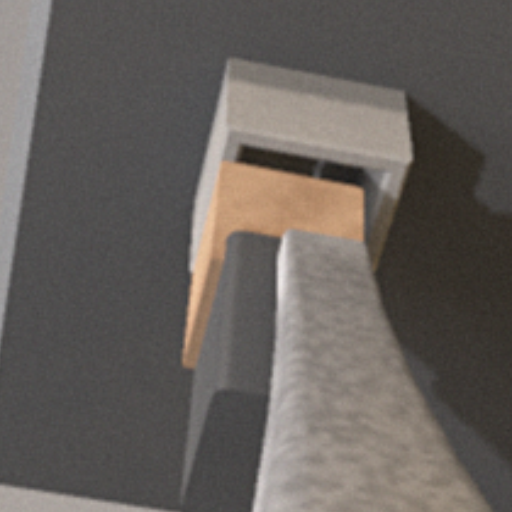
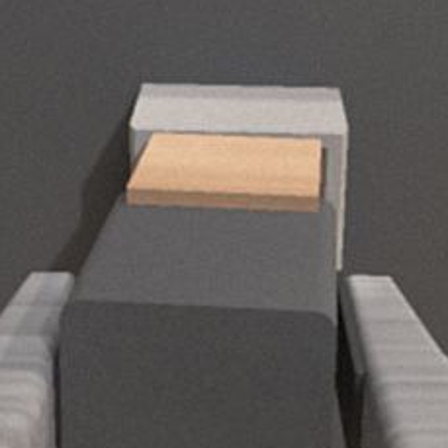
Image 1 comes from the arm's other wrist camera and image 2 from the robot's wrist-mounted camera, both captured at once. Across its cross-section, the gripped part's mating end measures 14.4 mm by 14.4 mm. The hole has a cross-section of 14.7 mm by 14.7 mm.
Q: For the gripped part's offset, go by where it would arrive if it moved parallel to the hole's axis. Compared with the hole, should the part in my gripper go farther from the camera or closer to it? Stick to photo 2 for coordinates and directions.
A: It should go farther from the camera.
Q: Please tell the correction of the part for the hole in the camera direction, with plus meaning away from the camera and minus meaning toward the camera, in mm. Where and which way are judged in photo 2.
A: +2.2 mm
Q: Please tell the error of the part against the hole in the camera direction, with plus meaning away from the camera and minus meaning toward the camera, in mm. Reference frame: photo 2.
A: -2.2 mm
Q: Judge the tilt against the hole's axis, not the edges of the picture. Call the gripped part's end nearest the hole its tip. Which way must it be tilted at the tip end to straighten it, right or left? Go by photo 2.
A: left
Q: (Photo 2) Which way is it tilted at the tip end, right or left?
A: right
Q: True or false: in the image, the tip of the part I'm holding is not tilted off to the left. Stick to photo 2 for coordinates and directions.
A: True
